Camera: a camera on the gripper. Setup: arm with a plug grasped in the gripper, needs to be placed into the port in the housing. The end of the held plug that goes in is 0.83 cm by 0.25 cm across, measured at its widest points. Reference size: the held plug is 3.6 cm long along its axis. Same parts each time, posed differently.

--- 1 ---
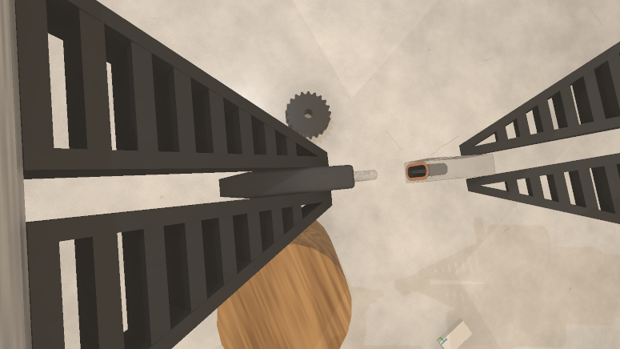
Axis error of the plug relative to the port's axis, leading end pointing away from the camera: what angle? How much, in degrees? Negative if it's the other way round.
0
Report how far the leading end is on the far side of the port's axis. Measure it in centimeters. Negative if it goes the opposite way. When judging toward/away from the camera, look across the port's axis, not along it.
0.0
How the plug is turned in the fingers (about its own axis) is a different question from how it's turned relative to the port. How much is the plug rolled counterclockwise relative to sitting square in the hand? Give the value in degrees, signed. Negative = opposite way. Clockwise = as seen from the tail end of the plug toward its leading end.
0
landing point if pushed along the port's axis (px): (416, 171)

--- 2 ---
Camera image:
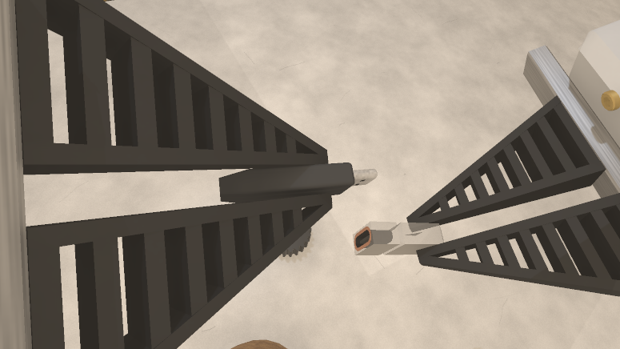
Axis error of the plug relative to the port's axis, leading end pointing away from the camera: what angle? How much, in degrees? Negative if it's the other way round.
-1
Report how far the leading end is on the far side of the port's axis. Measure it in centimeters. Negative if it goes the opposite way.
-0.7
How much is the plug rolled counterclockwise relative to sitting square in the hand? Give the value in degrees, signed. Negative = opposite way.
13
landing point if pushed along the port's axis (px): (375, 177)

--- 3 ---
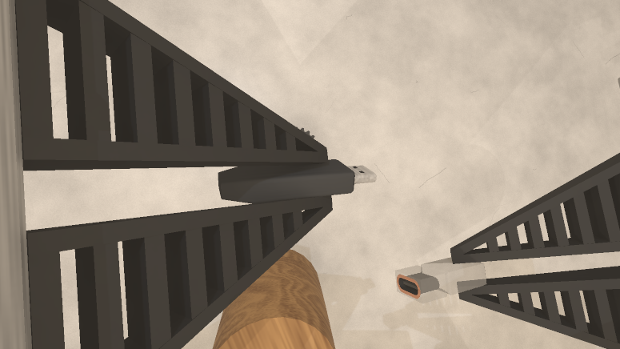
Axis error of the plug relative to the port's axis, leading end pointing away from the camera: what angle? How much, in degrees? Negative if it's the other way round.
1
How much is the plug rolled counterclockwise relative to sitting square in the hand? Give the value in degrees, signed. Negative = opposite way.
-24
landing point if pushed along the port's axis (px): (397, 171)

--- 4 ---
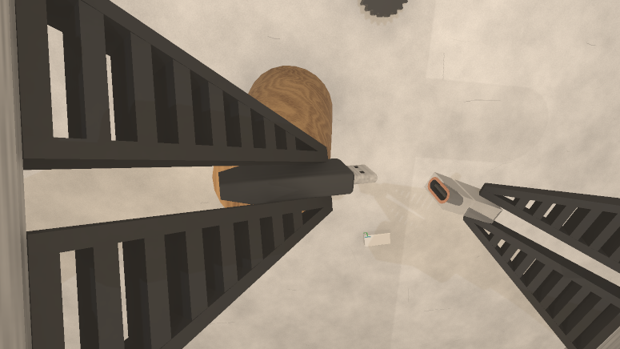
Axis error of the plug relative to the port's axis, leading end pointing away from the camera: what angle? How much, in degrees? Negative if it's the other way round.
-2
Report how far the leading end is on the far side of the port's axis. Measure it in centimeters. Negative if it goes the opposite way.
-0.3
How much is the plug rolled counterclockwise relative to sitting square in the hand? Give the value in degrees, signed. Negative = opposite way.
-26
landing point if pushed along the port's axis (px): (444, 197)

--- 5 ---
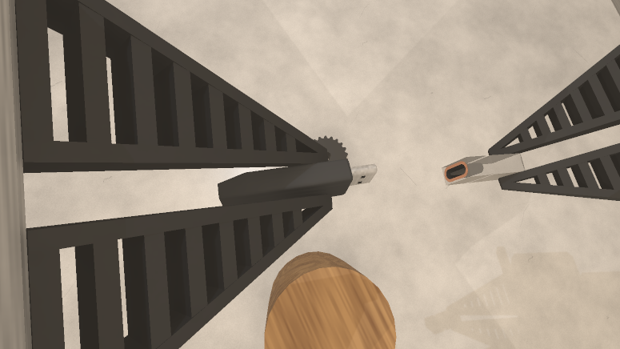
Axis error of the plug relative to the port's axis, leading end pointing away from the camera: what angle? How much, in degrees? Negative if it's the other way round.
-7
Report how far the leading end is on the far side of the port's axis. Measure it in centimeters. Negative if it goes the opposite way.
-0.6
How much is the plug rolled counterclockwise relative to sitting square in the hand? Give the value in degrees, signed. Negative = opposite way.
20
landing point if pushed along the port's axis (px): (470, 165)

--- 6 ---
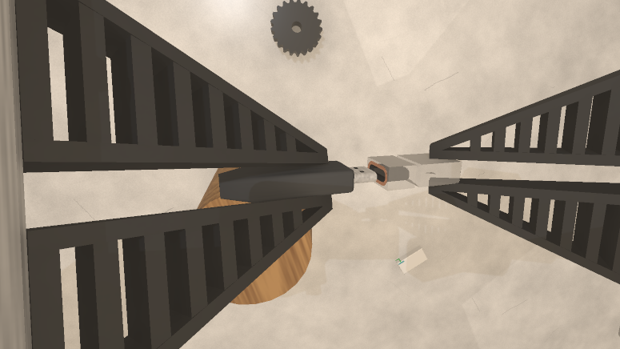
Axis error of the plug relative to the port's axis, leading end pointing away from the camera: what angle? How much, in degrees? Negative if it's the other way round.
0
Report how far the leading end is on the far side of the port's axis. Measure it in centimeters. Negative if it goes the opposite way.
0.0
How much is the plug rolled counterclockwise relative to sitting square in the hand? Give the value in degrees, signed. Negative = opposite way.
-19
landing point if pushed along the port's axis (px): (376, 173)

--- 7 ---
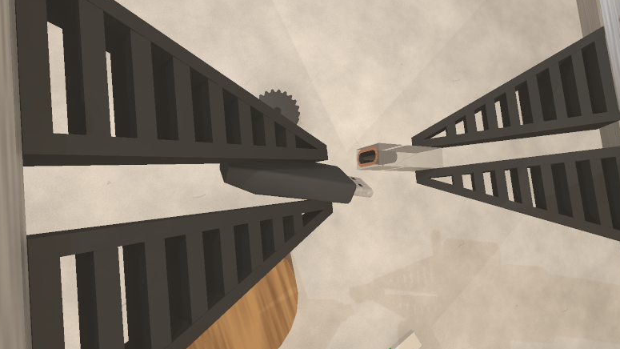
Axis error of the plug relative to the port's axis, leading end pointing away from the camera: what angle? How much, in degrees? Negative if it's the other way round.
7
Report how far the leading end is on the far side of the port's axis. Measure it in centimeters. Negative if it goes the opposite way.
-0.3
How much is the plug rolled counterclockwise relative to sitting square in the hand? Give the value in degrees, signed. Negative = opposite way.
-32
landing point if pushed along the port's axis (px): (371, 187)

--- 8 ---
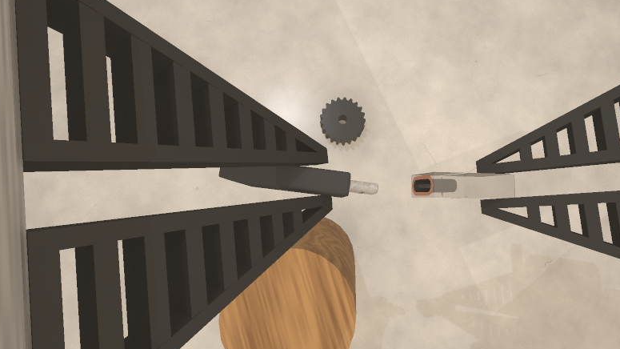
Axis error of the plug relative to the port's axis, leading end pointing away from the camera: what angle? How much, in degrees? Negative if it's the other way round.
-8
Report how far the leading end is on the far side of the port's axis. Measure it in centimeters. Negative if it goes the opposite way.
0.2
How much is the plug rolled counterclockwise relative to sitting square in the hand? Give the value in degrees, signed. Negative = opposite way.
3
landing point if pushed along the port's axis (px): (418, 189)
